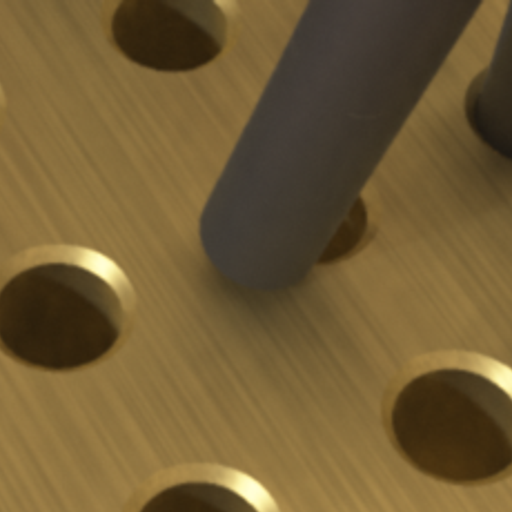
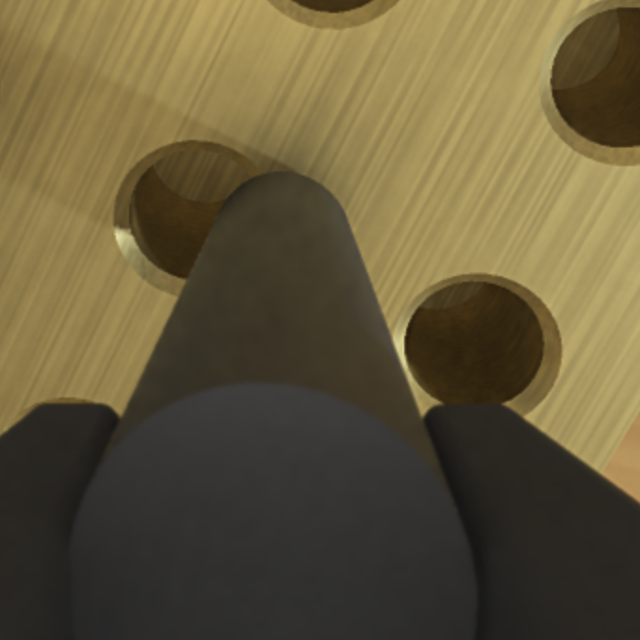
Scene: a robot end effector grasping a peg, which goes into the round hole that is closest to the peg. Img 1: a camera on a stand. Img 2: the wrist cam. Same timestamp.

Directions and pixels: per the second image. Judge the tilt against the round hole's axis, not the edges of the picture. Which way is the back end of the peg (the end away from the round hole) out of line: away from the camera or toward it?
Toward it
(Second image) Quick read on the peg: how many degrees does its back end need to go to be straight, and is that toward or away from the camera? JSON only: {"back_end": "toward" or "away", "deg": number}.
{"back_end": "away", "deg": 12}
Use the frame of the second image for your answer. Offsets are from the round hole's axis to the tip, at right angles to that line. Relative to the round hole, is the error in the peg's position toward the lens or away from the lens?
Away from the lens
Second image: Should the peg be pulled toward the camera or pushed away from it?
pulled
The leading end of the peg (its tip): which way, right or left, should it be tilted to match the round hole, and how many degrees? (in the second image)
Left, 2°
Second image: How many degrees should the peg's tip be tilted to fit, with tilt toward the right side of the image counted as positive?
-2°
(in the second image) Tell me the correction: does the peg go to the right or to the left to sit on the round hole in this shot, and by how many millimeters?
To the left, 12 millimeters
